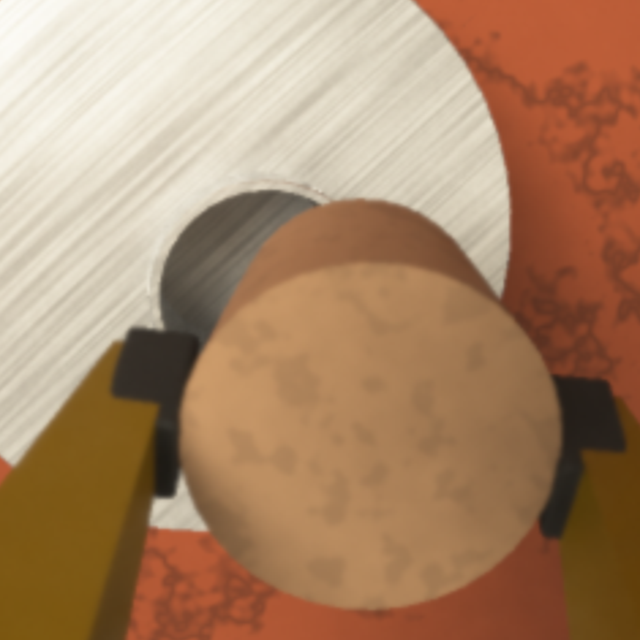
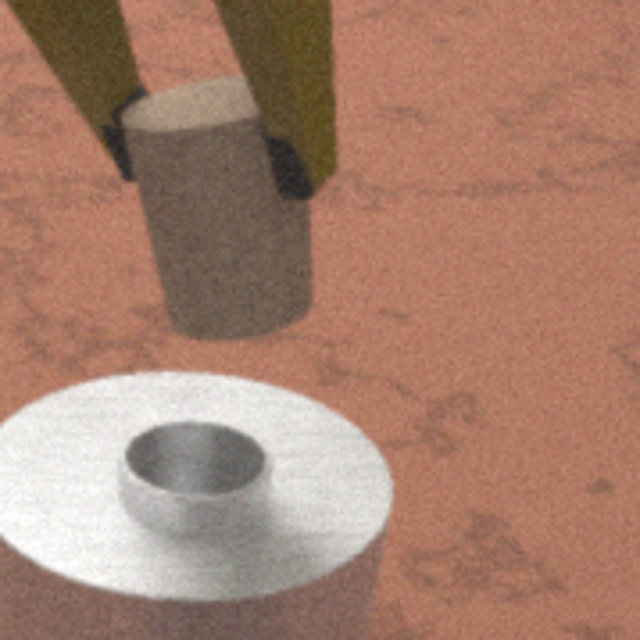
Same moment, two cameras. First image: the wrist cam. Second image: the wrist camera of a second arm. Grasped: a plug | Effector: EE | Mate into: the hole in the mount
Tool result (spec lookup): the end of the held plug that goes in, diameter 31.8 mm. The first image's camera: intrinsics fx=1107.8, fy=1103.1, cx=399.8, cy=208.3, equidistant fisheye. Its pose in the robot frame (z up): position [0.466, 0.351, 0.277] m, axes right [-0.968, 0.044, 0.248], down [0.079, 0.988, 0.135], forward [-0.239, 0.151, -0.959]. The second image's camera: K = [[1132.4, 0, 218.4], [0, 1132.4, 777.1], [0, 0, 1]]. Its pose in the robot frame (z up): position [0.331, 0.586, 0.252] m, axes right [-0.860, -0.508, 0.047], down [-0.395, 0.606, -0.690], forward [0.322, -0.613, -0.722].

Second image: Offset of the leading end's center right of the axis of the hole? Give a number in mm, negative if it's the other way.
8
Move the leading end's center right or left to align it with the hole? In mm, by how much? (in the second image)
left, 8 mm
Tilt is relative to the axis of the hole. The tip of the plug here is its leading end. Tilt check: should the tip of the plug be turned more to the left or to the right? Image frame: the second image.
left
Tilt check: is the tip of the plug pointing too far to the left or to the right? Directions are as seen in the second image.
right
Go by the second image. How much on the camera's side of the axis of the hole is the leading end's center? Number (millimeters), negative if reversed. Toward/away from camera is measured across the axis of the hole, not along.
0
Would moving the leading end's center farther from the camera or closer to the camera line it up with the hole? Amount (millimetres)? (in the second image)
0 mm
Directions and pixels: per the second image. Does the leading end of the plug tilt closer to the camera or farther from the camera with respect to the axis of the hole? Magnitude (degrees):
closer, 3 deg
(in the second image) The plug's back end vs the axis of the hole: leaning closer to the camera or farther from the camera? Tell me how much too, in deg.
farther, 3 deg
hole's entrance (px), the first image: [266, 296]
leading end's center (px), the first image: [360, 318]
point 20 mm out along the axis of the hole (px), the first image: [286, 328]
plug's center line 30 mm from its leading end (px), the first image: [368, 412]
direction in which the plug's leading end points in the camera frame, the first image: [-0.06, -0.20, 0.98]
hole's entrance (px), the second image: [195, 456]
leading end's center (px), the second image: [241, 311]
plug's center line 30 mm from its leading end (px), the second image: [219, 150]
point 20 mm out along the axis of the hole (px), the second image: [198, 372]
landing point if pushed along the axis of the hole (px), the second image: [232, 458]
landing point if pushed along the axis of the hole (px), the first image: [312, 266]
